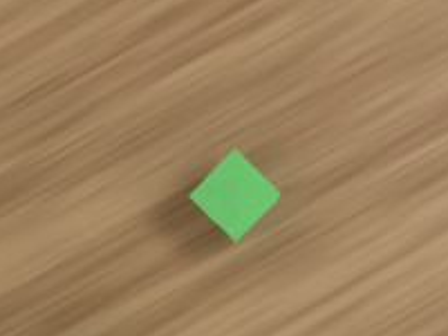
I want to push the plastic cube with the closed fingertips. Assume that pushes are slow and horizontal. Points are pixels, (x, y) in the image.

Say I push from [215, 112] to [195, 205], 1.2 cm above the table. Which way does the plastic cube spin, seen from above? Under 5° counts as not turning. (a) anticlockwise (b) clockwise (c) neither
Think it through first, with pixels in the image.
In the image, it goes mostly down.
The center of mass is at [235, 196].
The push's line passes left of the center of mass.
Pushing down, left of the center of mass, turns it counterclockwise.
Answer: a
